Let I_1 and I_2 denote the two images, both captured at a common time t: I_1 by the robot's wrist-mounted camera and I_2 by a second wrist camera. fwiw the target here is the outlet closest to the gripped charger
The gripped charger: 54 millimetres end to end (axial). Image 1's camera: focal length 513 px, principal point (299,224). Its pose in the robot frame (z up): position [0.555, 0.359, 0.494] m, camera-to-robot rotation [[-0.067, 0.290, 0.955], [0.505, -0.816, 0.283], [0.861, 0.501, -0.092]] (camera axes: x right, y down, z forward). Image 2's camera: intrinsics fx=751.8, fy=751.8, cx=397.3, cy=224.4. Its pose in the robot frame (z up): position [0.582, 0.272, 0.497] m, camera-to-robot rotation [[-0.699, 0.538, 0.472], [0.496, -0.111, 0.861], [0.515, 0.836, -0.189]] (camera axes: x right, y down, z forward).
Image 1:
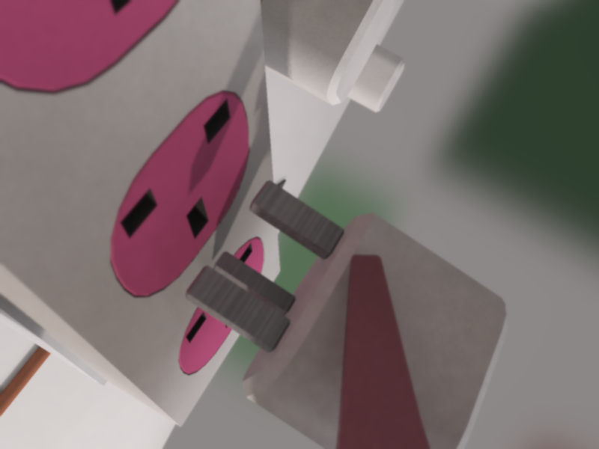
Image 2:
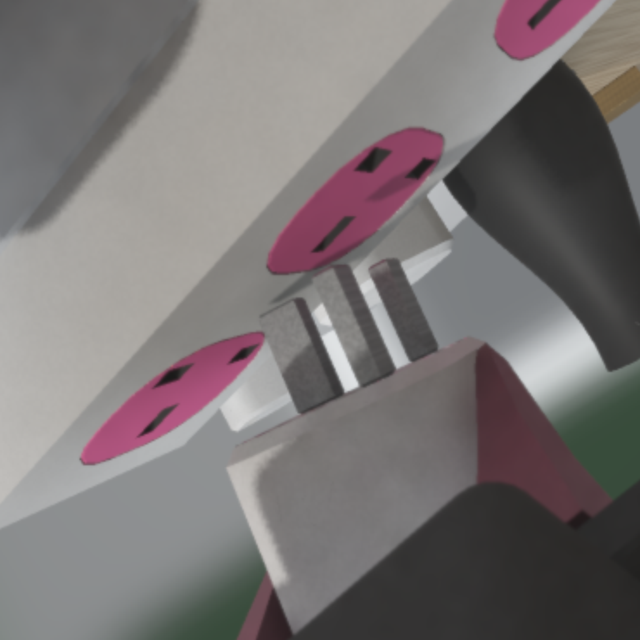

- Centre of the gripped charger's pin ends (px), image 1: (221,251)
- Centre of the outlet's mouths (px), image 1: (191,196)
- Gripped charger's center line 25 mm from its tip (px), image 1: (321,317)
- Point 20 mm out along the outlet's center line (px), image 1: (286,243)
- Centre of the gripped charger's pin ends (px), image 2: (313,288)
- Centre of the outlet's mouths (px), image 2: (361,204)
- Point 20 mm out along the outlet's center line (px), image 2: (439,291)
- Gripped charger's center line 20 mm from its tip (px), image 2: (360,394)
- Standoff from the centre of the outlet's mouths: 4.3 mm
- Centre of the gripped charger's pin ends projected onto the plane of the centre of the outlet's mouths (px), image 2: (298,270)
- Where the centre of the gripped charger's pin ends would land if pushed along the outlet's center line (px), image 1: (204,242)

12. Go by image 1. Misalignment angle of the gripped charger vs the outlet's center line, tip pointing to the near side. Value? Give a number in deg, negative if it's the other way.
16

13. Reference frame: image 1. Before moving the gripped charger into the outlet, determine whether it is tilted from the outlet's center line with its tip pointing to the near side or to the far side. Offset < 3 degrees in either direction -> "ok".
Near side

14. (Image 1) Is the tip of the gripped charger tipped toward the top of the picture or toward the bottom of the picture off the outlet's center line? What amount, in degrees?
7 degrees up

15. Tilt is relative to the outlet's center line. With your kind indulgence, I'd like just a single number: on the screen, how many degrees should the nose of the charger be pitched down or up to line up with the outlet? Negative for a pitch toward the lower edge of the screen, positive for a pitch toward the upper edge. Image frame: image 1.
-7°

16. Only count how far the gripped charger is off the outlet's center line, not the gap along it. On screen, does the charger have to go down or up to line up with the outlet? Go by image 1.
Up

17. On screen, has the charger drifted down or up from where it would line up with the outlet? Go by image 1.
Down

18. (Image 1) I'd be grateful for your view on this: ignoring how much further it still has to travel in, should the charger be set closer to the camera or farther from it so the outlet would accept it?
closer

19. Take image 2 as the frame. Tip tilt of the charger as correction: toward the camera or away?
As correction, the tip should be tilted 6° away from the camera.

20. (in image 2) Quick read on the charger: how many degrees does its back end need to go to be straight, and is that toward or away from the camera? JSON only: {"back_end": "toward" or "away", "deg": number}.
{"back_end": "toward", "deg": 6}

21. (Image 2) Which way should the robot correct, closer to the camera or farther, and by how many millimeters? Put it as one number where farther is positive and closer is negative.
-5.5 mm

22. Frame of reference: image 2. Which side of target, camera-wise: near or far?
Far.

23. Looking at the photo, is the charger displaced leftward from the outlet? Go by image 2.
Yes

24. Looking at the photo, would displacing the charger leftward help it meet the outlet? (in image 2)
No
